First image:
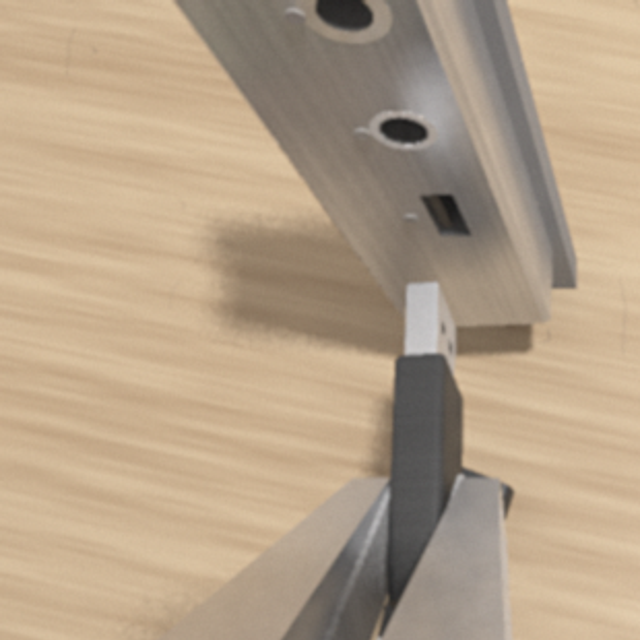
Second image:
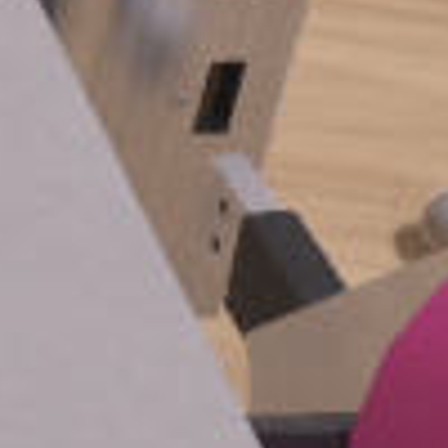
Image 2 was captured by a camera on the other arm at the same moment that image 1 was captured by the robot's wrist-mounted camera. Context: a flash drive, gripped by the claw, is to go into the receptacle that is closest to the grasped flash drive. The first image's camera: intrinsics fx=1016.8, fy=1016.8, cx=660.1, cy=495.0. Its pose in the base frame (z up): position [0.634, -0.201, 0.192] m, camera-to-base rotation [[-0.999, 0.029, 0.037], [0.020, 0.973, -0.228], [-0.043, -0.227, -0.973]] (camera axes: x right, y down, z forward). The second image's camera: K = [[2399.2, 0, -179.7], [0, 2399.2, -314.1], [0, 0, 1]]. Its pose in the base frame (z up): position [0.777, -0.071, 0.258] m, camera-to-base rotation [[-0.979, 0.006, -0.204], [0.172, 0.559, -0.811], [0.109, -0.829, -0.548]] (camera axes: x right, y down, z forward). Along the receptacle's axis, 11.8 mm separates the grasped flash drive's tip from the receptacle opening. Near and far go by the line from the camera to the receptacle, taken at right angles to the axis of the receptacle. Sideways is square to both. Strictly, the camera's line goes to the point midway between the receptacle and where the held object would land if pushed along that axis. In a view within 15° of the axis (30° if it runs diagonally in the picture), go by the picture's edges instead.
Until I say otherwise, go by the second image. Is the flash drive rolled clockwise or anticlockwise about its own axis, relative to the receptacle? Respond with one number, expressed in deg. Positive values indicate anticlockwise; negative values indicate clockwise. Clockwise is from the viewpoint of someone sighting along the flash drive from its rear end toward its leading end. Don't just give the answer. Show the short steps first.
Across its leading end, its midline runs from (201, 196) to (235, 194)
Matched to the receptacle, that would run from (201, 196) to (235, 193)
So it's rolled about 2° clockwise
Answer: -2
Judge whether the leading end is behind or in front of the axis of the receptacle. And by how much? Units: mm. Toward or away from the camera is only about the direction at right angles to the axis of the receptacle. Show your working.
The second image: leading end at (218, 195), receptacle at (219, 98)
The first image: leading end at (431, 305), receptacle at (446, 216)
Let g be the gap along the axis, d the offset away from the second image's camera, and s the offset to the right in the second image
s ≈ -4.7 mm
In the second image it looks 10.5 mm out along the axis: 0.74 g + 0.67 d + 0.01 s = 10.5
In the first image it looks -1.7 mm across the axis (right is positive): 0.68 d + 0.73 s = -1.7
Solving: g = 11.9 mm, d = 2.5 mm
Answer: 2.5 mm behind
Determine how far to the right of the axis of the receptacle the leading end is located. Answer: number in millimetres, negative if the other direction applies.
-4.7
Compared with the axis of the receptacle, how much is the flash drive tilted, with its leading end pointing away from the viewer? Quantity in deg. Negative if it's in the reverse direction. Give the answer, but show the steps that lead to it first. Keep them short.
If it were straight, the flash drive would be seen about 50° from end-on
It's seen about 44° from end-on
Its rear end leans 50 - 44 = 6° toward the viewer, so its leading end points away from the viewer
Answer: 6
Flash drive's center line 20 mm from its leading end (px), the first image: (429, 427)
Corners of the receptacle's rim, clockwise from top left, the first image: (418, 195), (452, 193), (472, 235), (440, 236)
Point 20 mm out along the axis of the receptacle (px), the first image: (442, 345)
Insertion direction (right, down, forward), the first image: [-0.02, -0.97, 0.23]
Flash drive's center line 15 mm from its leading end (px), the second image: (269, 273)
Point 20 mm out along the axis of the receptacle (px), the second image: (271, 217)
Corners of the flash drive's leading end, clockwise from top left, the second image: (209, 154), (244, 152), (227, 234), (192, 237)
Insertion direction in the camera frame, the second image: [-0.17, -0.56, 0.81]
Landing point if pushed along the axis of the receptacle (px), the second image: (189, 125)
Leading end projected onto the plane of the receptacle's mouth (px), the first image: (434, 231)
